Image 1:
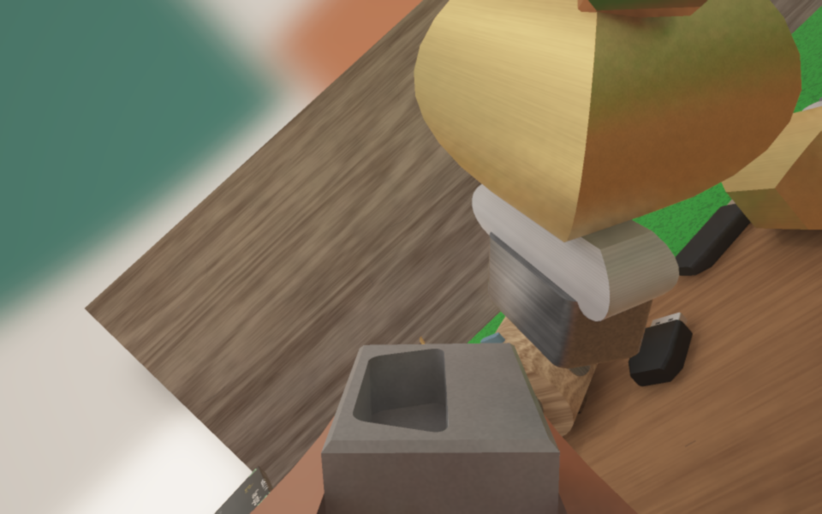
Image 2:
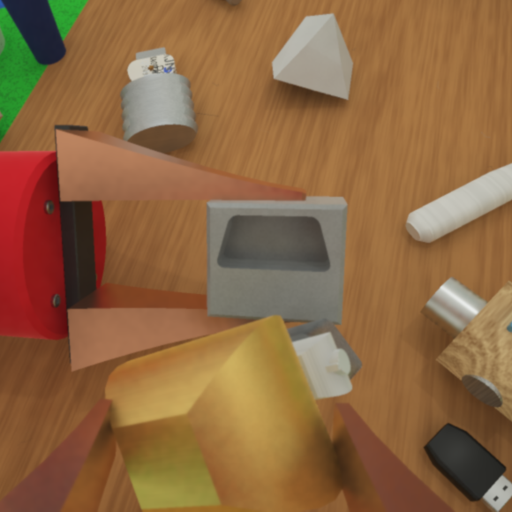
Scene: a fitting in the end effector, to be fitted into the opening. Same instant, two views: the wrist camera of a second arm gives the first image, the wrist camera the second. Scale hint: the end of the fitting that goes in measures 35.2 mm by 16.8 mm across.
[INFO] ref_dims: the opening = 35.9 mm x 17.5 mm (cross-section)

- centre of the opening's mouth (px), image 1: [403, 383]
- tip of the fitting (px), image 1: [550, 318]
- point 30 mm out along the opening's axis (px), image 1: [397, 239]
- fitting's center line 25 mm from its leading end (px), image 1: [562, 218]
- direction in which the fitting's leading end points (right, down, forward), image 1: [0.07, 0.83, 0.56]
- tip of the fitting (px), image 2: [301, 352]
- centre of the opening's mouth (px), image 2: [272, 243]
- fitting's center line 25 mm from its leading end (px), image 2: [264, 382]
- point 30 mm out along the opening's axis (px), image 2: [264, 265]
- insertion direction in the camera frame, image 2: [0.22, -0.20, 0.95]
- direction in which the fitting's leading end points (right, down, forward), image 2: [0.57, -0.15, 0.81]
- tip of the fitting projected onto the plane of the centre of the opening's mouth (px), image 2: [302, 340]
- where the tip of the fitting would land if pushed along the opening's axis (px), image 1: [549, 360]

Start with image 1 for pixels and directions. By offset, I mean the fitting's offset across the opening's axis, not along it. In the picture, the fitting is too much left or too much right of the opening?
Too much right

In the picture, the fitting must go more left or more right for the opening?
More left

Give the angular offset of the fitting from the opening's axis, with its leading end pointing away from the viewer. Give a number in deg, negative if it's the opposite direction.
22

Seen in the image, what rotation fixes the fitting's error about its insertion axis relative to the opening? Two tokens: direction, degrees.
clockwise 26

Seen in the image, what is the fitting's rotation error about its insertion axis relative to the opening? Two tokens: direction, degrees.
anticlockwise 26

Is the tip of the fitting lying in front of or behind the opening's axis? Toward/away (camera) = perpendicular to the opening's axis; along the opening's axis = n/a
behind

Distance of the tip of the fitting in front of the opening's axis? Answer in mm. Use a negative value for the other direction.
-13
